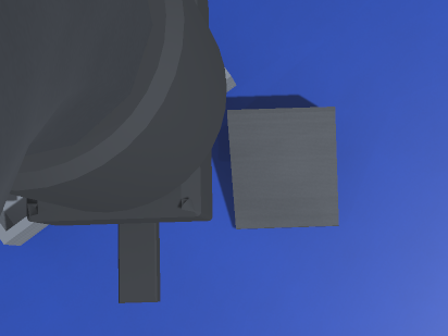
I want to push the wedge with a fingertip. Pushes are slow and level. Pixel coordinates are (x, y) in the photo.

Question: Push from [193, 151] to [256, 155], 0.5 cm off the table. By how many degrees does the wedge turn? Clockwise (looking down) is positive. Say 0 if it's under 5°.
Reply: 0
